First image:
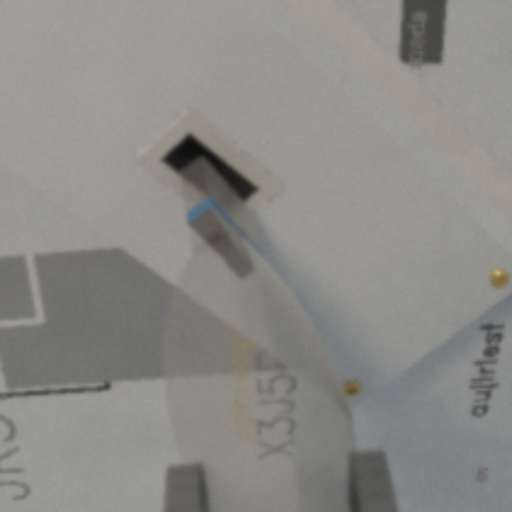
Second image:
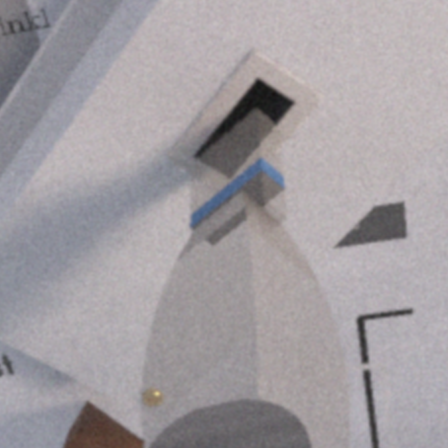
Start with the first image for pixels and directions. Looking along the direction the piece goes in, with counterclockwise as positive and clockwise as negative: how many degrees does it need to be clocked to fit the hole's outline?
9°
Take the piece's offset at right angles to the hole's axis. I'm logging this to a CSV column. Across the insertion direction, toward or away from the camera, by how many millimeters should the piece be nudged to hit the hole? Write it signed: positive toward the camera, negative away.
1.7
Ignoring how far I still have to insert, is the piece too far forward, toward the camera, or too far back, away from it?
It's too far back.
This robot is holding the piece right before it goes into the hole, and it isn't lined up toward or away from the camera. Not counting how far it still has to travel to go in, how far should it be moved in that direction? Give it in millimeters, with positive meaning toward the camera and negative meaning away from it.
+1.7 mm
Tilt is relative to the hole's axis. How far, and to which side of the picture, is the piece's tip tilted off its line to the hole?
3° to the left
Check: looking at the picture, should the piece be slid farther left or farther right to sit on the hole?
Farther left
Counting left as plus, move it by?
0.6 mm
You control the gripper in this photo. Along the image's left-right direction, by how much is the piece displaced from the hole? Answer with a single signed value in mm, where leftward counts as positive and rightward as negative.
-0.6 mm
